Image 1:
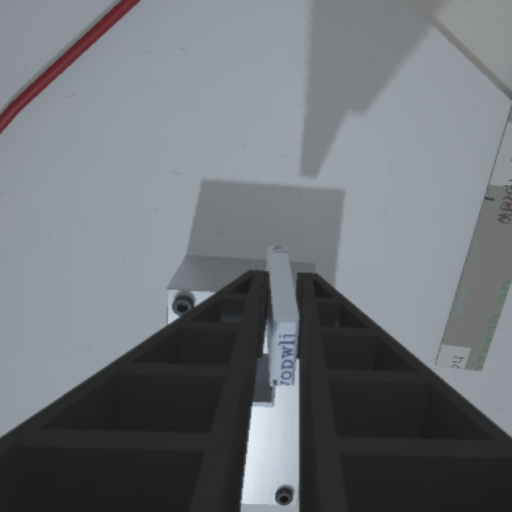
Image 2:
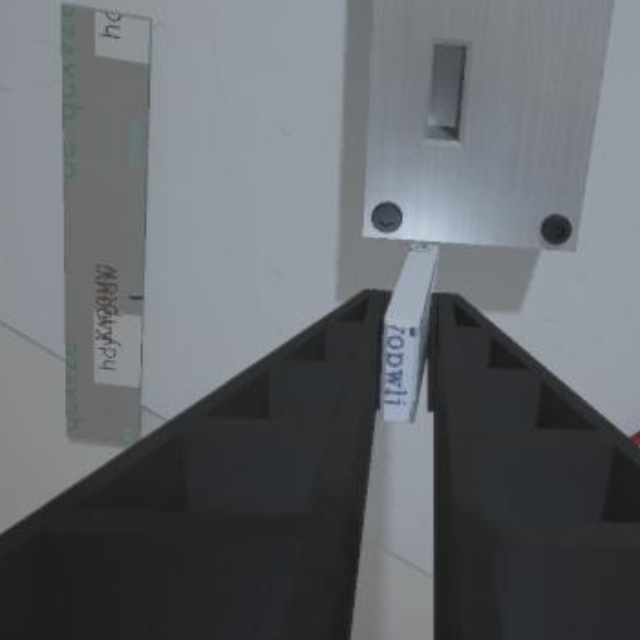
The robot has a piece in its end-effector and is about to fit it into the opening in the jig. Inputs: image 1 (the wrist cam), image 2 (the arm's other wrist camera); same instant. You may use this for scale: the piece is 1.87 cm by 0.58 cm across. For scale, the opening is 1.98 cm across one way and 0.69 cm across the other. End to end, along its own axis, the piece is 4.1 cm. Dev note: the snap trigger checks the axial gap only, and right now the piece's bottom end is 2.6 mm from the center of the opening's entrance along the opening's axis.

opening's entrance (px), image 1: [262, 380]
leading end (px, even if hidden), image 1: [275, 272]
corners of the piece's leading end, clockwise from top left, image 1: [269, 247], [283, 247], [280, 297], [267, 297]
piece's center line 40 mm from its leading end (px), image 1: [284, 352]
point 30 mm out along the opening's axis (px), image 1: [255, 449]
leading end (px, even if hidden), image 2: [423, 283]
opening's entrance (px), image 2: [446, 94]
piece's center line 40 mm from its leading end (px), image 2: [399, 372]
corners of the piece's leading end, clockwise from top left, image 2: [416, 246], [435, 248], [430, 319], [411, 317]
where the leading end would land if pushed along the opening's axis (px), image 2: [423, 279]
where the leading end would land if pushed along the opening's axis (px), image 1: [275, 269]
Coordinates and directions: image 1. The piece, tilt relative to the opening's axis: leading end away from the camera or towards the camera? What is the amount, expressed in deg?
towards, 2°
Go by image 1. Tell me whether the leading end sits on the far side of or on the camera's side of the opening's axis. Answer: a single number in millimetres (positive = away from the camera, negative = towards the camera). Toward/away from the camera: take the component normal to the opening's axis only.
-41.9
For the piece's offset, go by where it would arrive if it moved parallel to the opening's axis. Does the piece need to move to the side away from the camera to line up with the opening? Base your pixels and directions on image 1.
Yes
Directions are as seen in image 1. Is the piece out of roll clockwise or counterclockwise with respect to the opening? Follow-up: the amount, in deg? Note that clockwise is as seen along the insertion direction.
counterclockwise, 1°
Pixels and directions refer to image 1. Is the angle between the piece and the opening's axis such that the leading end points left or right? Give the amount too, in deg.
left, 5°
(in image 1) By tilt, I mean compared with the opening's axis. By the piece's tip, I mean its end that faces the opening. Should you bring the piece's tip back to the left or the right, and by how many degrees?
The right, 5°
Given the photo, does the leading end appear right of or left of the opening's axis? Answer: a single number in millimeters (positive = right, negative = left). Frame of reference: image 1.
0.5
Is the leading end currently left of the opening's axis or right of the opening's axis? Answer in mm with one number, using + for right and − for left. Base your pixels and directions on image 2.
-6.6
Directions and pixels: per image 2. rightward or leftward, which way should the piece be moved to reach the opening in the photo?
rightward
